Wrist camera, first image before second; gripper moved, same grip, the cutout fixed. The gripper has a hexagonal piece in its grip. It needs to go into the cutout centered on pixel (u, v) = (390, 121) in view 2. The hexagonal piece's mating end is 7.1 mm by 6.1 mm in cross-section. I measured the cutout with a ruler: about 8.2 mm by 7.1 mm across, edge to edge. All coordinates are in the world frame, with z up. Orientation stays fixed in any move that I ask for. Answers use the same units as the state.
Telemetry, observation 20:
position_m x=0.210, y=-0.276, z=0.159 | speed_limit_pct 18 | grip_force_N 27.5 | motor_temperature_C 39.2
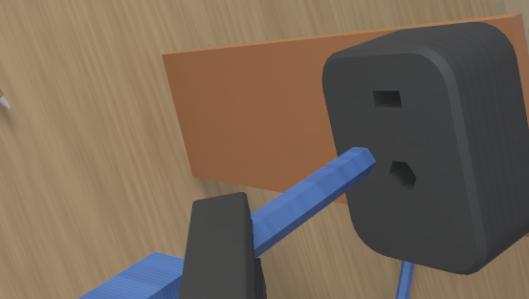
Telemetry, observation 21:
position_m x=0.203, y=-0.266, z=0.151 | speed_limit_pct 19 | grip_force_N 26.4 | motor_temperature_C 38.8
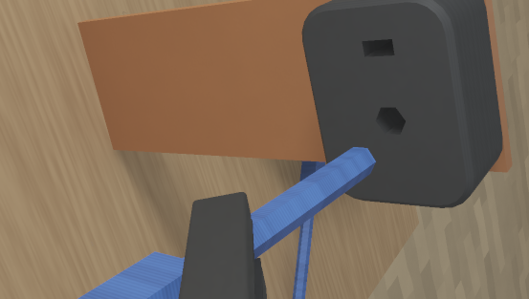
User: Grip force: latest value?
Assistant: 26.4 N
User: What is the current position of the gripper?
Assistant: x=0.203, y=-0.266, z=0.151
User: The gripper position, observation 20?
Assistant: x=0.210, y=-0.276, z=0.159
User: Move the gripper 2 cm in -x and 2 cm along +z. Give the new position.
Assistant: x=0.183, y=-0.266, z=0.171
